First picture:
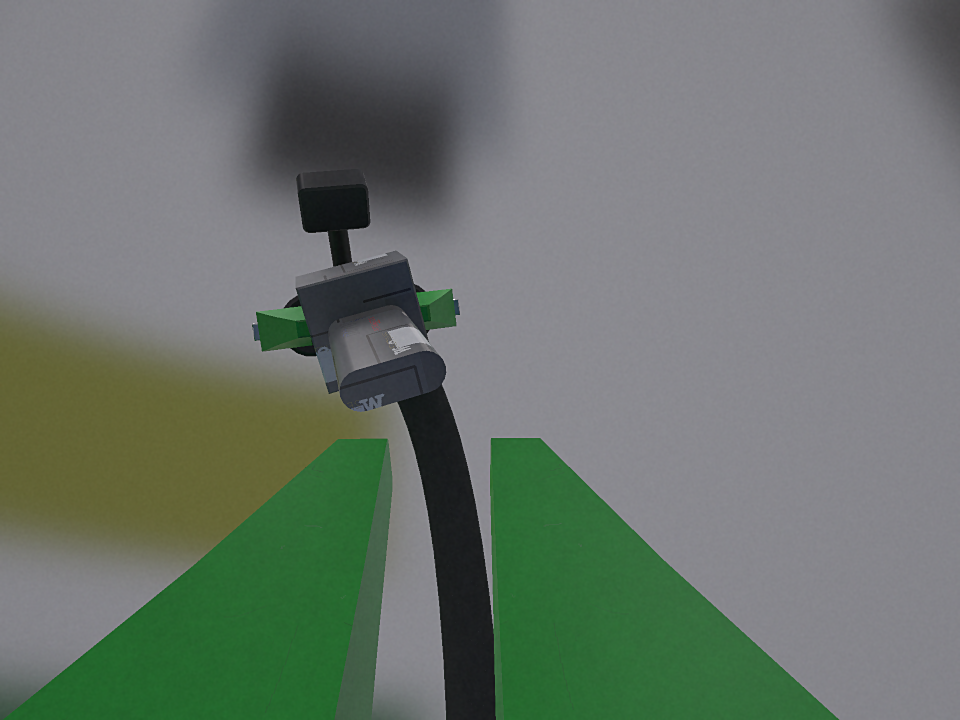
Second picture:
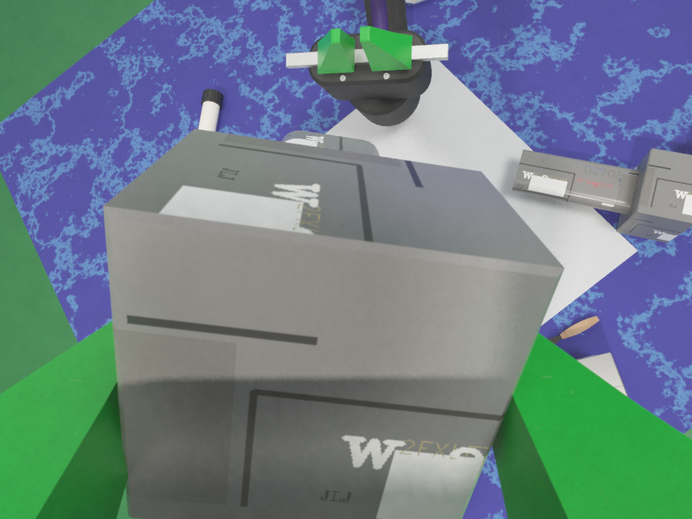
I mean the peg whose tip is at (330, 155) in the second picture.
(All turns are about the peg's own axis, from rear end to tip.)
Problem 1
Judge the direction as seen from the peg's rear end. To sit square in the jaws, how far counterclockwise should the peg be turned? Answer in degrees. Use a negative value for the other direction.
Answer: +9
